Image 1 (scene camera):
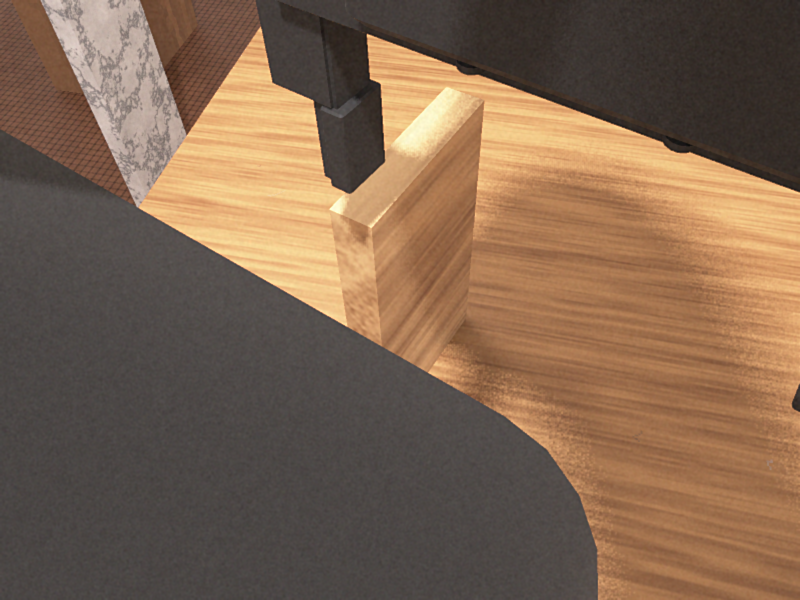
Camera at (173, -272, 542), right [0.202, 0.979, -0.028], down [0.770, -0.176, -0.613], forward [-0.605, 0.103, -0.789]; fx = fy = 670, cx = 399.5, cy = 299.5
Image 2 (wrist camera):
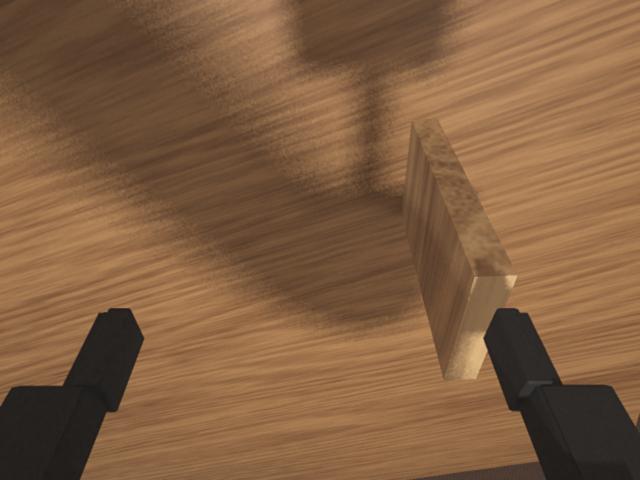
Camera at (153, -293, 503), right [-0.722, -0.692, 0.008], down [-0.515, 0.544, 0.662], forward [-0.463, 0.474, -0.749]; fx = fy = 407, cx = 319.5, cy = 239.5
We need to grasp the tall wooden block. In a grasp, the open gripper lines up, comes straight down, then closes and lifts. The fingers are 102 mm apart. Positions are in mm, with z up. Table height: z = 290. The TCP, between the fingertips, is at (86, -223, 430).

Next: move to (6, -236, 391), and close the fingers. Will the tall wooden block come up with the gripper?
Yes

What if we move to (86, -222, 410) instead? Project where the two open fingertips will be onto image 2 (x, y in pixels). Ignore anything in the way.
(159, 273) and (467, 273)

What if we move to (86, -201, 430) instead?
(105, 354) and (427, 354)
